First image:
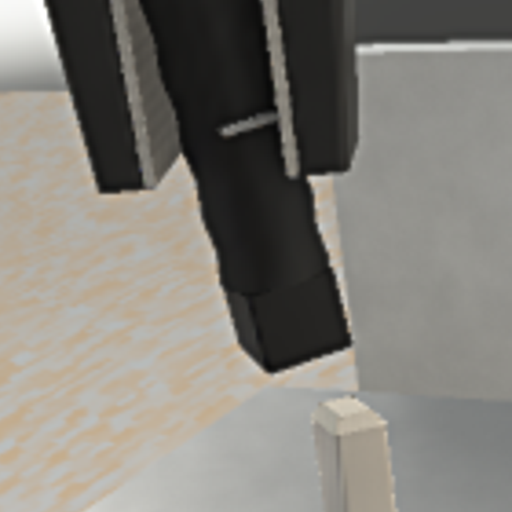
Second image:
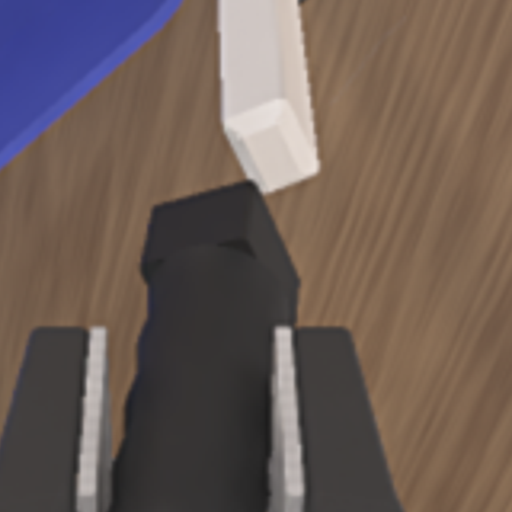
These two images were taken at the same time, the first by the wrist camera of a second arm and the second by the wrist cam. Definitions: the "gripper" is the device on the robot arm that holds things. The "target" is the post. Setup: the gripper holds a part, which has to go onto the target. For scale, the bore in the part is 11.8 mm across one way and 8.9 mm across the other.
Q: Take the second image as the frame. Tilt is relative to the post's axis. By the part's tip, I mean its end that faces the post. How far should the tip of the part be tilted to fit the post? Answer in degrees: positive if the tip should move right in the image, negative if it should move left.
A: -7°

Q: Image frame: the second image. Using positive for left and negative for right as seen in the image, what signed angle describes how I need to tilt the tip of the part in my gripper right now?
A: 7°
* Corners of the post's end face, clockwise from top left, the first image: (317, 402), (353, 393), (374, 410), (338, 418)
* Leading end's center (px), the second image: (227, 244)
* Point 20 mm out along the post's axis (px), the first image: (327, 264)
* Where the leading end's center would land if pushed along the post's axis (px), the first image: (306, 421)

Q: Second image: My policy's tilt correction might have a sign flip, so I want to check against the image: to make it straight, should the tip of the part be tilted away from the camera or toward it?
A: The tip should be tilted away from the camera.

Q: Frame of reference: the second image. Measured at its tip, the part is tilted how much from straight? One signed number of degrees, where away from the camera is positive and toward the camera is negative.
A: -3°

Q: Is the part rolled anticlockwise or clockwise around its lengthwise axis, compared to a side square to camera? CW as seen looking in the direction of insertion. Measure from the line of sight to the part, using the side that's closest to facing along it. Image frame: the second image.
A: Anticlockwise
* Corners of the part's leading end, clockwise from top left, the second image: (148, 205), (255, 175), (303, 282), (201, 308)
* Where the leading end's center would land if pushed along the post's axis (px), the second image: (225, 192)
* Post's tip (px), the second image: (272, 156)
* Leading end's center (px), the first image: (295, 346)

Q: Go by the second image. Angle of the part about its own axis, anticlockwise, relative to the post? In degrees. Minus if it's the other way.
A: -2

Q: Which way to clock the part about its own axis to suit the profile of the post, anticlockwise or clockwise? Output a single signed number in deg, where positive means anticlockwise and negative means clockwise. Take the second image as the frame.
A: 2
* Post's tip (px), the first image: (346, 406)

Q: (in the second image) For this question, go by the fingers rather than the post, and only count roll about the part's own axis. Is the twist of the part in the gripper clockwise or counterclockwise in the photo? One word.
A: counterclockwise
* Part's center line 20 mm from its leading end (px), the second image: (209, 365)
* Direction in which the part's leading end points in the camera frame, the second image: [0.11, -0.71, 0.70]
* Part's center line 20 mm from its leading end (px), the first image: (255, 199)

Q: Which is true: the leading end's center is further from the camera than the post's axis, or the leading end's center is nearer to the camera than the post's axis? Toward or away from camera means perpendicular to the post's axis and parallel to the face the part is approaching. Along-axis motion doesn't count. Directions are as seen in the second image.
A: Further

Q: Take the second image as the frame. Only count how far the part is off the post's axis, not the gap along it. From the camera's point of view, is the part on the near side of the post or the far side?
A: The far side.
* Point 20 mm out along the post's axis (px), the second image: (280, 257)

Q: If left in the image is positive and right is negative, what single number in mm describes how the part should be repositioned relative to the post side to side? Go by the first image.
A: -5.8 mm

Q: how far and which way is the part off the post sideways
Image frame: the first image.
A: 5.8 mm left
